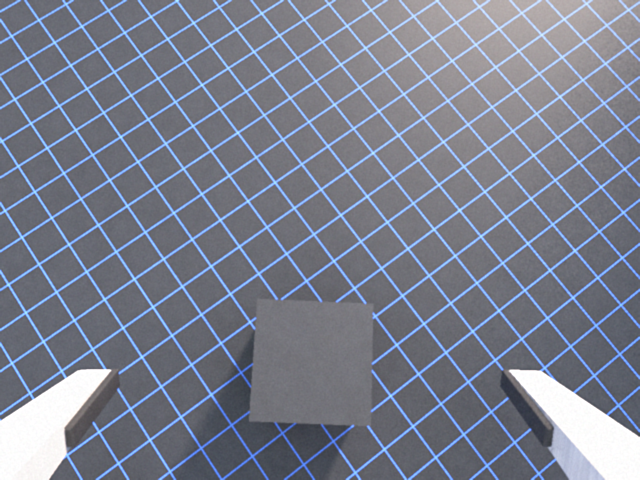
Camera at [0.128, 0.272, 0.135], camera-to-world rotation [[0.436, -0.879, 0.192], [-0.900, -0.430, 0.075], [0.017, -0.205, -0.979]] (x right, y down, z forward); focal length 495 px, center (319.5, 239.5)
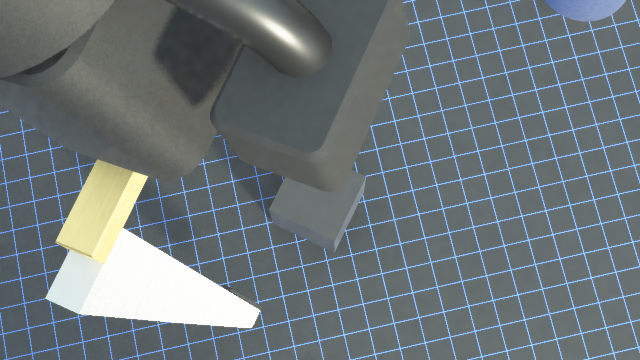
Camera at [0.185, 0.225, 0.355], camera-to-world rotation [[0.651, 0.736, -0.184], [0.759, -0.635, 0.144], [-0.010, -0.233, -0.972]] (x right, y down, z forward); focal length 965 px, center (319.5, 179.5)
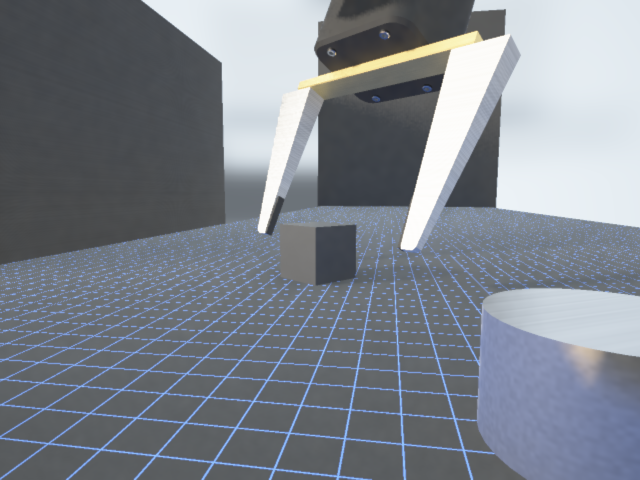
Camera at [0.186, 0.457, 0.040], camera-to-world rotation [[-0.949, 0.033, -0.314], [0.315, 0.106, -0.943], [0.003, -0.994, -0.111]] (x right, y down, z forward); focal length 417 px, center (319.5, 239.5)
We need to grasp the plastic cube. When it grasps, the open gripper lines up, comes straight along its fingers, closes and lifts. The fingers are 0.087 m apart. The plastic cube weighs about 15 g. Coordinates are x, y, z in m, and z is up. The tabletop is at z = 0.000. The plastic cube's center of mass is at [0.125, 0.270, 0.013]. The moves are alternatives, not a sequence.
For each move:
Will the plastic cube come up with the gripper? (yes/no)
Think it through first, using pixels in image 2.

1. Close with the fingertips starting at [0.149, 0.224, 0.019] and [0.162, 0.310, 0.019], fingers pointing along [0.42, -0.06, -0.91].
Open fingertips: [260, 332] and [469, 202]
Their height above the table: 0.019 m
Way in: clear.
Between the pads: nothing. They close 0.006 m to the side of it.
Answer: no

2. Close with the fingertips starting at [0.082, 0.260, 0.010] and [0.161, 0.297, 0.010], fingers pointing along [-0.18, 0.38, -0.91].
Open fingertips: [223, 133] and [439, 228]
Their height above the table: 0.010 m
Way in: clear.
The fingers overlap it by 0.019 m from their tips.
Width at the pads: 0.025 m
Once gripped, the pads press on it head-on.
Weight: about 15 g
Center of mass: [318, 200]
The pads can hold that.
Answer: yes

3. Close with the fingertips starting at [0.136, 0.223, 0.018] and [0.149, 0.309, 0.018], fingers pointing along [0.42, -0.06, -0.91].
Open fingertips: [234, 307] and [442, 179]
Their height above the table: 0.018 m
Way in: clear.
The fingers overlap it by 0.010 m from their tips.
They meet a corner or a slope.
That's too steep for friction to hold.
Answer: no

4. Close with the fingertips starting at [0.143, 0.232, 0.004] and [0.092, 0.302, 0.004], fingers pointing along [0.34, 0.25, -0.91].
Open fingertips: [270, 308] and [325, 86]
Their height above the table: 0.004 m
Way in: clear.
The fingers overlap it by 0.021 m from their tips.
Width at the pads: 0.026 m
Once gripped, the pads press on it about 5° from head-on.
Weight: about 15 g
Center of mass: [318, 200]
The pads can hold that.
Answer: yes

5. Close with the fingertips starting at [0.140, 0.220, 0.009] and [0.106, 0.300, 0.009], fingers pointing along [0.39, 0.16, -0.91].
Open fingertips: [238, 322] and [346, 113]
Their height above the table: 0.009 m
Way in: clear.
The fingers overlap it by 0.018 m from their tips.
Width at the pads: 0.025 m
Once gripped, the pads press on it head-on.
Weight: about 15 g
Center of mass: [318, 200]
The pads can hold that.
Answer: yes

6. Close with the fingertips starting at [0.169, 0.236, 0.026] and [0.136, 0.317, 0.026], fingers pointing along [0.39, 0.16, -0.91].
Open fingertips: [325, 352] and [435, 131]
Their height above the table: 0.026 m
Way in: clear.
Between the pads: nothing. They close 0.011 m to the side of it.
Answer: no

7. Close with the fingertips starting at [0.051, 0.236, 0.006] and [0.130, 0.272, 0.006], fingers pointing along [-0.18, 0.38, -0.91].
Open fingertips: [122, 117] and [331, 210]
Their height above the table: 0.006 m
Way in: a finger hits the plastic cube at [320, 226].
Answer: no

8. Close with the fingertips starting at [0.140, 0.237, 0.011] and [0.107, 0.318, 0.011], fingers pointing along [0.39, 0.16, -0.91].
Open fingertips: [275, 290] and [382, 83]
Their height above the table: 0.011 m
Way in: clear.
The fingers overlap it by 0.017 m from their tips.
Width at the pads: 0.025 m
Once gripped, the pads press on it head-on.
Weight: about 15 g
Center of mass: [318, 200]
The pads can hold that.
Answer: yes
